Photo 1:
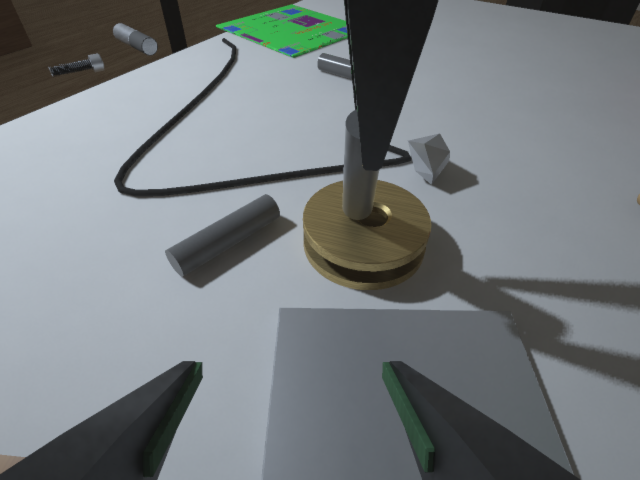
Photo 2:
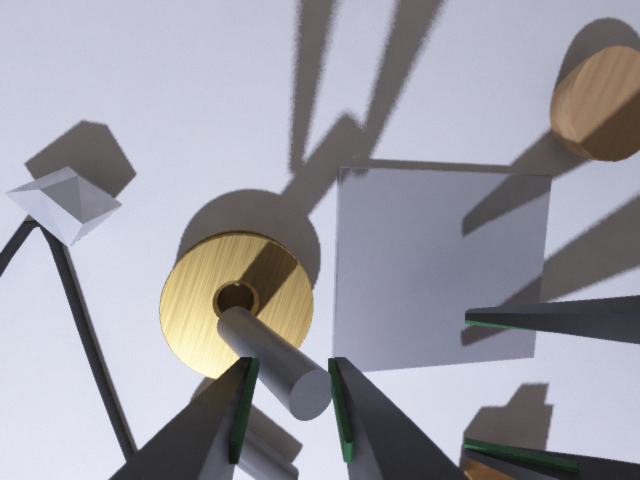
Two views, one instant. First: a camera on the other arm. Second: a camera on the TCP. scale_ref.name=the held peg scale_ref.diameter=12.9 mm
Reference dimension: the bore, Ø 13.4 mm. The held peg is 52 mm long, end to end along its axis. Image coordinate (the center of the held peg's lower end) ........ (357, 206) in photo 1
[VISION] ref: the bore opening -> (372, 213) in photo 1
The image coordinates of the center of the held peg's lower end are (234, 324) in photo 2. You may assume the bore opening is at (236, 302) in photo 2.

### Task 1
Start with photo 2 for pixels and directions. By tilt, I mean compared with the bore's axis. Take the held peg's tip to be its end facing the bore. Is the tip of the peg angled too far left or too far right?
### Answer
Too far left
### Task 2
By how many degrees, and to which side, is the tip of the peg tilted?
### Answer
20° to the left
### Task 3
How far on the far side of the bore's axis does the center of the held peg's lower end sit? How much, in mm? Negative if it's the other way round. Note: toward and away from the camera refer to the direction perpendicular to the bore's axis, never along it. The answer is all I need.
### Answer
+6.8
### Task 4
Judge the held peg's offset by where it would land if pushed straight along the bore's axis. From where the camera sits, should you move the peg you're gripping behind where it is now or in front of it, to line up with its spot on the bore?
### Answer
In front
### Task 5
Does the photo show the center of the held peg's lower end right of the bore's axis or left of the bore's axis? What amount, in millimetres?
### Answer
left, 0.7 mm
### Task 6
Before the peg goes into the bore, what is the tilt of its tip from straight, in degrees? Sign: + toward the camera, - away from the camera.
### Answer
+3°
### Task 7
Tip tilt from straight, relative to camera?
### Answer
3° toward the camera.
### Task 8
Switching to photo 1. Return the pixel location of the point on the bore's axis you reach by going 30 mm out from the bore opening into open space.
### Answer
(380, 153)
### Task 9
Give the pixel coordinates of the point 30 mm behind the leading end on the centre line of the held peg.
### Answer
(361, 164)
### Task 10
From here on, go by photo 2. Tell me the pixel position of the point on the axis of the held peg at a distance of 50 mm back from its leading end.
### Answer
(309, 392)
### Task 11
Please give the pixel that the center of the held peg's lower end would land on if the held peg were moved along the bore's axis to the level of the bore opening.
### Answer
(234, 320)
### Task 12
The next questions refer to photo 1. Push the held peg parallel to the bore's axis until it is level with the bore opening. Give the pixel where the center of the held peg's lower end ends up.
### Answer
(356, 212)
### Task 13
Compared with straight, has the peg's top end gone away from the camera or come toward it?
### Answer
Toward
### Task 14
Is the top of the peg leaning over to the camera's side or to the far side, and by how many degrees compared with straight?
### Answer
To the camera's side, 20 degrees.
